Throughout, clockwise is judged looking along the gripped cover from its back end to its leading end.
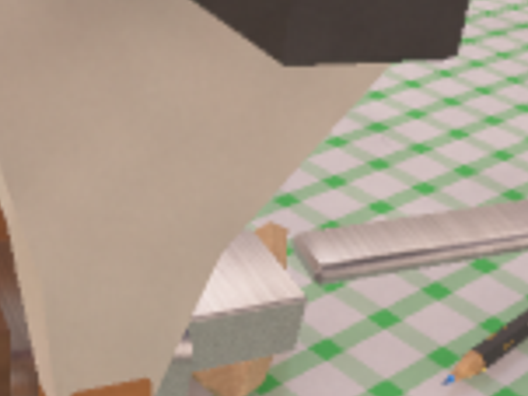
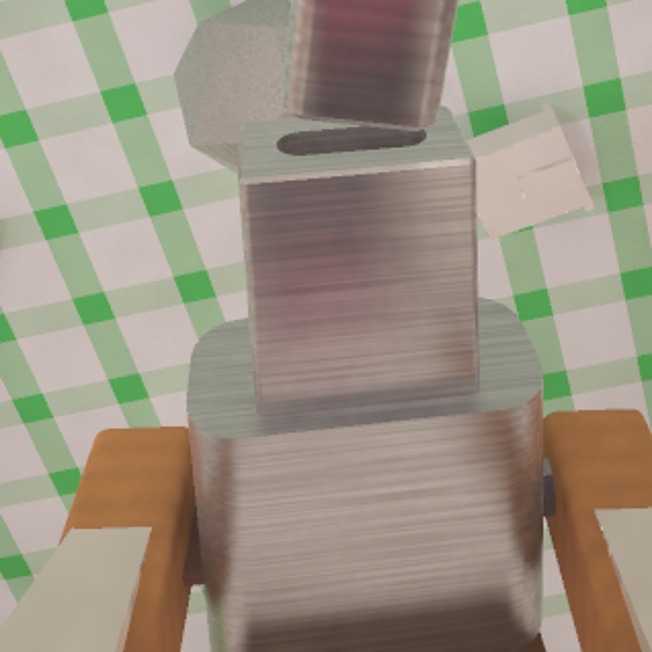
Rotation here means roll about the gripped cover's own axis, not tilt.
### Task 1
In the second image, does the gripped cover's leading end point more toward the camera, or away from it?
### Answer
toward

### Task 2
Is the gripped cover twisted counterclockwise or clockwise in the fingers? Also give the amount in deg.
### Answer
5 degrees clockwise
